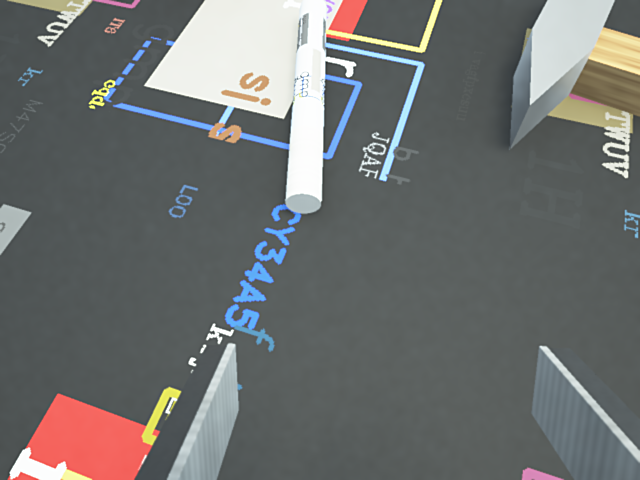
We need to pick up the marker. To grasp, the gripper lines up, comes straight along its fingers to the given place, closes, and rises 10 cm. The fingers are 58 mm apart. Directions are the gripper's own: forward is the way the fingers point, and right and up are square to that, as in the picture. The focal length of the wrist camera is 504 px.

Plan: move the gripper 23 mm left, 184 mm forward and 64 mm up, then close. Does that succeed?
Yes.

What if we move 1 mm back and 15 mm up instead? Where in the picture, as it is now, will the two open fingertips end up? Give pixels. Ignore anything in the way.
(232, 307) and (545, 309)

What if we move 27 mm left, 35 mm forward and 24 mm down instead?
(169, 389) and (378, 391)

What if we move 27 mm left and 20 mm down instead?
(114, 463) and (393, 467)

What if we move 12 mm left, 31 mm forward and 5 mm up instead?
(211, 297) and (440, 299)

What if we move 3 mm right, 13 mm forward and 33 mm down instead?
(266, 474) and (511, 477)

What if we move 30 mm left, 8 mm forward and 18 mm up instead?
(93, 276) and (376, 277)

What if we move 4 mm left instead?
(218, 376) and (515, 379)
